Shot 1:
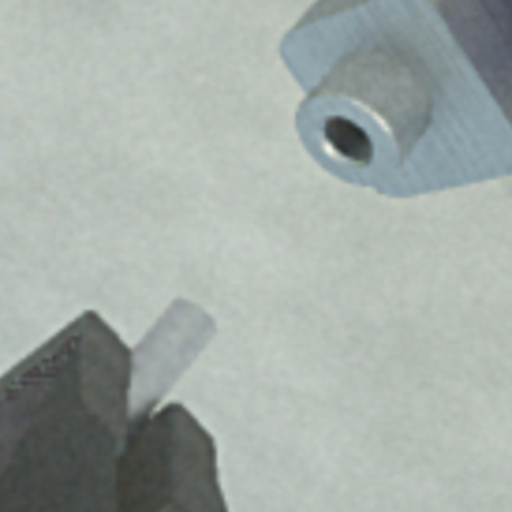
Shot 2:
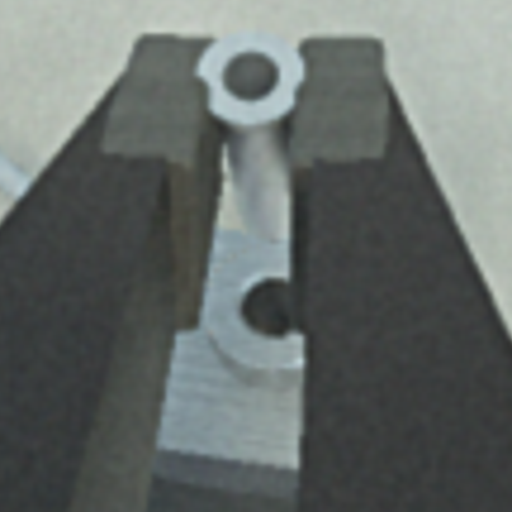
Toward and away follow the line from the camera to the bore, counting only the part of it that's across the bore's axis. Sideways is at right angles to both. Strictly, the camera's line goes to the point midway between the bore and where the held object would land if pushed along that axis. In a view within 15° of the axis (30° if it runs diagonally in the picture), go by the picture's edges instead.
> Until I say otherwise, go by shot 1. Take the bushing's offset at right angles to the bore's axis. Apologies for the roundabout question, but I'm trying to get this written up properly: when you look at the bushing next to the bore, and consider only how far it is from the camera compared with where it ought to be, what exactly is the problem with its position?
It's too close to the camera
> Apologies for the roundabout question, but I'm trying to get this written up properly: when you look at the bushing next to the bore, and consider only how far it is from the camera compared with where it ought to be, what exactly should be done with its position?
Move it farther from the camera
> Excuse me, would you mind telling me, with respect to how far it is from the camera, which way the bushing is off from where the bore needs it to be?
Too near the camera
